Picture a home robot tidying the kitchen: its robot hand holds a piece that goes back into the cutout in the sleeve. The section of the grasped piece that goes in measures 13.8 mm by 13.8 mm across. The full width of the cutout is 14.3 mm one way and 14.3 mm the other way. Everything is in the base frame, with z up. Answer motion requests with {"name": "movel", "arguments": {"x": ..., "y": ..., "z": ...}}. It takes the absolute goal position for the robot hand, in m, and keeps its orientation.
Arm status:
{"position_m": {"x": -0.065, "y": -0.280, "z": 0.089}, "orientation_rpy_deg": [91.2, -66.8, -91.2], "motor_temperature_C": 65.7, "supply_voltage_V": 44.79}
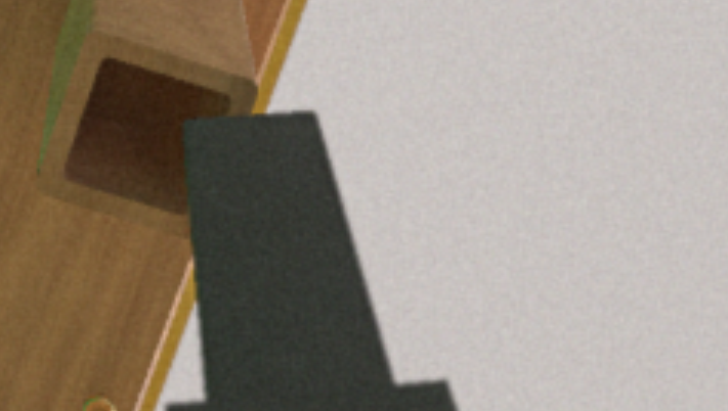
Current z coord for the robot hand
0.089
